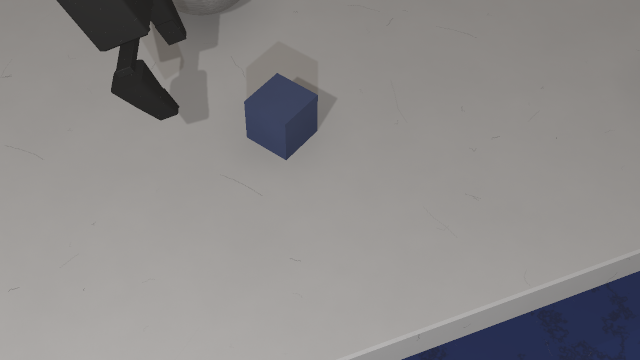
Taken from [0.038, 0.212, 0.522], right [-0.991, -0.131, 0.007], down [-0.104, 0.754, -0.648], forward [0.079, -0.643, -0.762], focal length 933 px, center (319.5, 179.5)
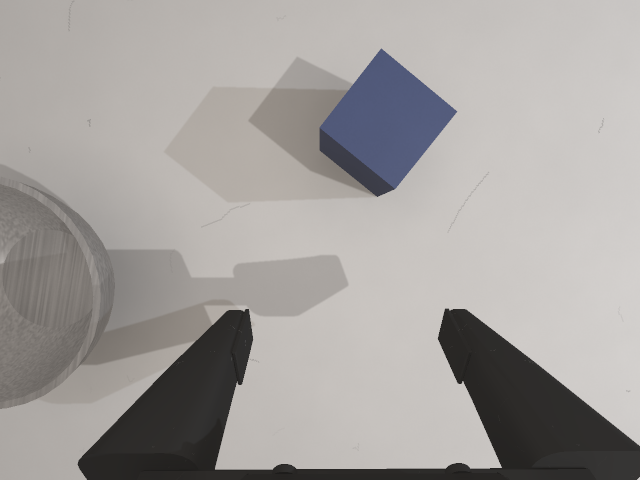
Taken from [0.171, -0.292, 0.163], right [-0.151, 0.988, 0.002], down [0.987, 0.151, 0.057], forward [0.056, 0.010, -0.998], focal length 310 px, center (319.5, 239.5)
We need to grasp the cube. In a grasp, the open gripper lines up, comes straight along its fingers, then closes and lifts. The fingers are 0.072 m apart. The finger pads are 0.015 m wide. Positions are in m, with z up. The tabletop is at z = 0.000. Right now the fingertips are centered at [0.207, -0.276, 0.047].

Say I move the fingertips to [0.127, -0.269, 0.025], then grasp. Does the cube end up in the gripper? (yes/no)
yes

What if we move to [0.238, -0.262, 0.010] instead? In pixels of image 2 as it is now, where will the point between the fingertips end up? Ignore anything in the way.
[357, 364]

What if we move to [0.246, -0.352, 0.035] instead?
[150, 377]

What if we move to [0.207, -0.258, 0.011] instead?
[374, 305]

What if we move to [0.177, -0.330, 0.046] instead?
[214, 223]

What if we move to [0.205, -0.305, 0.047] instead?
[270, 308]

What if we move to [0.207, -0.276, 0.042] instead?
[345, 319]

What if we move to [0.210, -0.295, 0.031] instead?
[298, 311]

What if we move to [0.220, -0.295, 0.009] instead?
[297, 318]
